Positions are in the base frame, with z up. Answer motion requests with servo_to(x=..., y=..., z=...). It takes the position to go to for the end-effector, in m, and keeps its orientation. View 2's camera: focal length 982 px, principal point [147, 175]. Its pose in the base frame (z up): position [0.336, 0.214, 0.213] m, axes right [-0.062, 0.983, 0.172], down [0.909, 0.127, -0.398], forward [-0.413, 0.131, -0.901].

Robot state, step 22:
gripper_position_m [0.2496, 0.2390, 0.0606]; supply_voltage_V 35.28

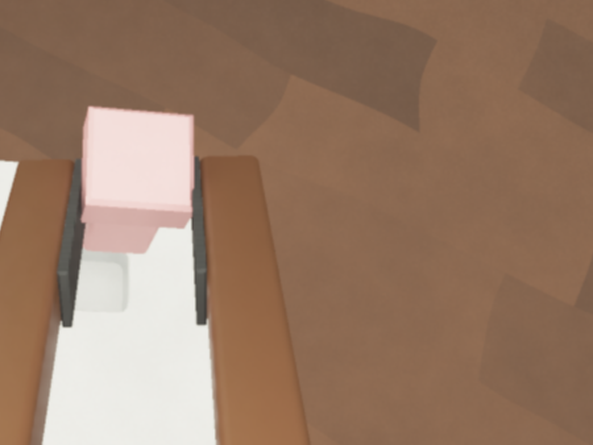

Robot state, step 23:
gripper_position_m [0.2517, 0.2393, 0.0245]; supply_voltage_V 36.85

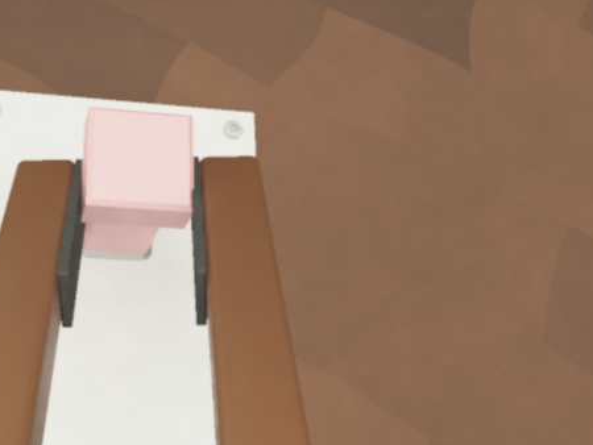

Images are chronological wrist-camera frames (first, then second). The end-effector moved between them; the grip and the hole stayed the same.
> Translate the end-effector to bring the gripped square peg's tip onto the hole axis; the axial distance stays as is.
servo_to(x=0.2516, y=0.2393, z=0.0245)

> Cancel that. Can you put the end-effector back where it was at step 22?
servo_to(x=0.2496, y=0.2390, z=0.0606)

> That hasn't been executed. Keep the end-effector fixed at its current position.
servo_to(x=0.2517, y=0.2393, z=0.0245)

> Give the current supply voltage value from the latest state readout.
36.85 V
